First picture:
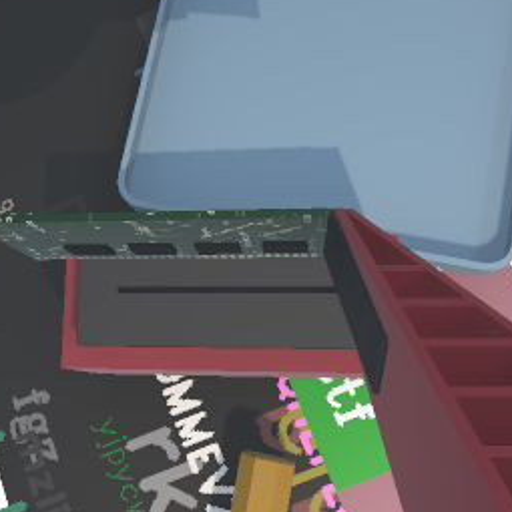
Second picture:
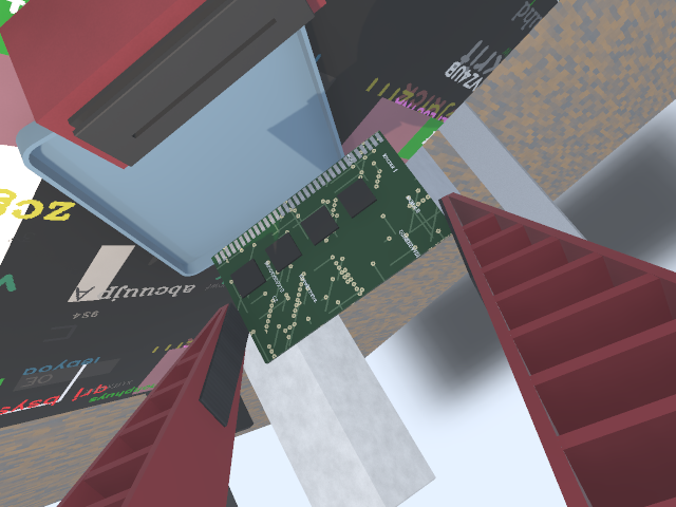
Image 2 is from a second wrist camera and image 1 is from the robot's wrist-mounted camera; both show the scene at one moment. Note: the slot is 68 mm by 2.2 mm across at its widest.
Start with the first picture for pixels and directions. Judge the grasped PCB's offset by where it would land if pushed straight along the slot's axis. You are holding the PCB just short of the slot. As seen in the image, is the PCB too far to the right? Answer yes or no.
No
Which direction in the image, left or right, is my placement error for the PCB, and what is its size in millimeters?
Left, 5.8 mm
